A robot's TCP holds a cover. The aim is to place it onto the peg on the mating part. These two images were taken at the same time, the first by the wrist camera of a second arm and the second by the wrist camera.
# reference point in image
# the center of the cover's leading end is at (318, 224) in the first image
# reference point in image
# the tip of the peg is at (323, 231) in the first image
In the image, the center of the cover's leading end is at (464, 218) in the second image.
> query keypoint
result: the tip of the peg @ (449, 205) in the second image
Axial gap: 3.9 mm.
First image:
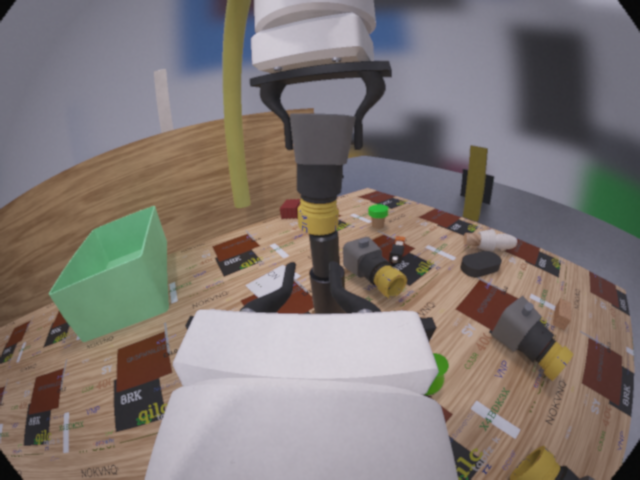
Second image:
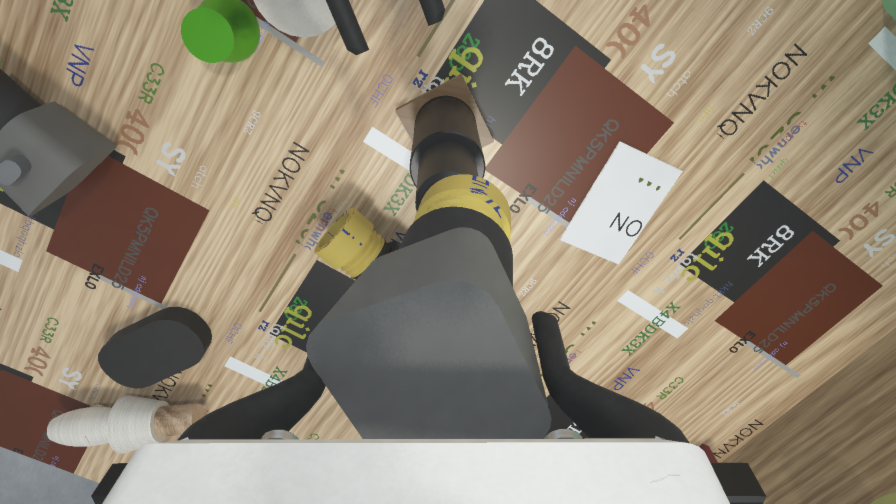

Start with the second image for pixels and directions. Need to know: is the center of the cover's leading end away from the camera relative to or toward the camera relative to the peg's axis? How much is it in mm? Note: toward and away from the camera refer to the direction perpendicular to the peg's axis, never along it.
2.9 mm away
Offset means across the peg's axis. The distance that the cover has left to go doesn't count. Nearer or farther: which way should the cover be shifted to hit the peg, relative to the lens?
Nearer
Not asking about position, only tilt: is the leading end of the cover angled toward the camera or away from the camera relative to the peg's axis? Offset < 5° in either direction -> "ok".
ok
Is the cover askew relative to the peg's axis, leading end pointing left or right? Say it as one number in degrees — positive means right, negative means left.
7
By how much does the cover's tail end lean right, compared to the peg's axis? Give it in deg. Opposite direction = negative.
-7
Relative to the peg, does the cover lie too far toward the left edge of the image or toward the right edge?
It lies too far toward the right edge.
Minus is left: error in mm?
4.4 mm
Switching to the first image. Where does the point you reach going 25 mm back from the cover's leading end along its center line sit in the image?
(319, 191)
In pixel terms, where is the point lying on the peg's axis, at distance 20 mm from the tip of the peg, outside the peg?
(320, 205)
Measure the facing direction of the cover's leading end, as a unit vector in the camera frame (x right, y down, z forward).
[-0.02, 0.86, 0.51]
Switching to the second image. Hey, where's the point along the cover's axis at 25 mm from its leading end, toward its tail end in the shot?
(456, 256)
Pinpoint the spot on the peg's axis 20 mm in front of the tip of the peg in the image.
(450, 234)
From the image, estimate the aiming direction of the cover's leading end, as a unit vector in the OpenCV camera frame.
[0.11, -0.46, 0.88]
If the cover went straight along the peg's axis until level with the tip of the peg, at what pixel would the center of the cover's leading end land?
(464, 212)
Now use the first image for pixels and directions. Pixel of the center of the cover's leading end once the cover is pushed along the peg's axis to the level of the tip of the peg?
(318, 229)
